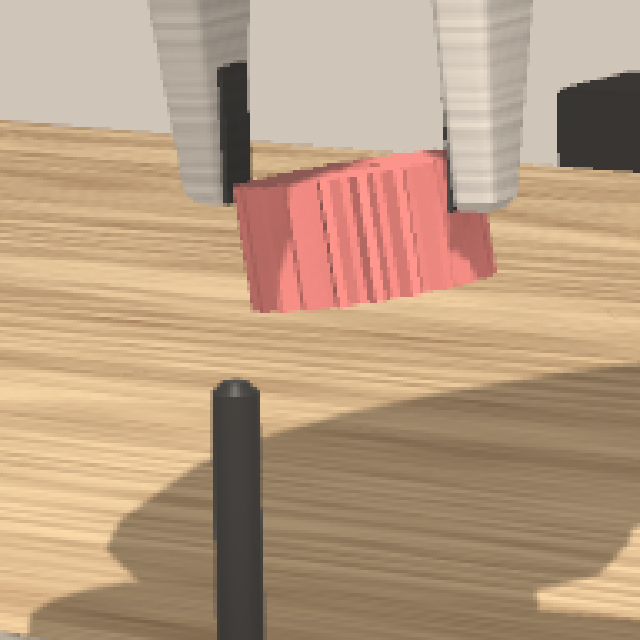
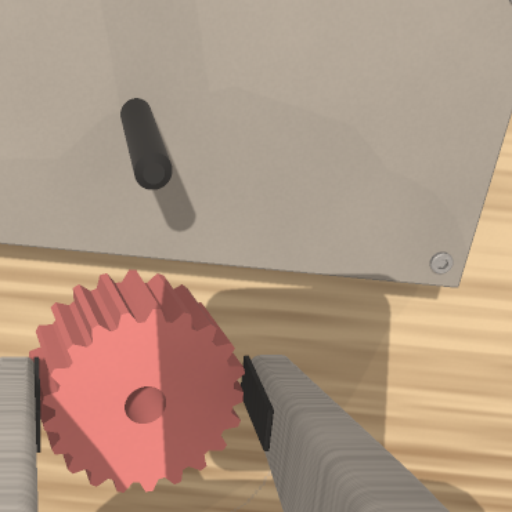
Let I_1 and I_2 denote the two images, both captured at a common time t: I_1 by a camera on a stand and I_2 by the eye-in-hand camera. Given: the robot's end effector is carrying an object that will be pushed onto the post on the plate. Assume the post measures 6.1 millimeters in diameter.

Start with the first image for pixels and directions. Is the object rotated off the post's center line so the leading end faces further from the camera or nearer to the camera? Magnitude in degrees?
5° nearer
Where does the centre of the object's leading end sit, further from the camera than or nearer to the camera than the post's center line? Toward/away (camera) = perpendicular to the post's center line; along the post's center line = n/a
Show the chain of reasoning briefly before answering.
The first image: leading end at (374, 290), post at (235, 381)
The second image: leading end at (122, 359), post at (153, 173)
Let g be the gap along the axis, d the offset away from the first image's camera, and s the offset to the right in the first image
s ≈ 17.6 mm
In the first image it looks 11.2 mm out along the axis: 0.98 g + 0.2 d = 11.2
In the second image it looks 27.2 mm out along the axis: 0.27 g + 0.95 d + 0.15 s = 27.2
Solving: g = 6.5 mm, d = 24.0 mm
=> Further
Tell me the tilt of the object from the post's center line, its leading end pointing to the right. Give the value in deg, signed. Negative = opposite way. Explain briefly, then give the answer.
Leading end at (374, 290)
10 mm back along its center line: (361, 213)
If it were straight, that would be at (372, 213)
The difference has a component of 10.9 px to the left
At about 7.88 px/mm, that's 10.9 / 7.88 = 1.4 mm
Its back end leans asin(1.4 / 10) = 8° that way, so its leading end points to the right
=> 8
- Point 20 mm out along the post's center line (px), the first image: (231, 221)
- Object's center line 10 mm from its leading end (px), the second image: (136, 387)
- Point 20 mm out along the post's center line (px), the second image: (165, 211)
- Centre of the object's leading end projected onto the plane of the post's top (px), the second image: (120, 343)
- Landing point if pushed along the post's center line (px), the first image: (374, 342)
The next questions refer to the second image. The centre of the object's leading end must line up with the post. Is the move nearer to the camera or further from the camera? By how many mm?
27.8 mm nearer
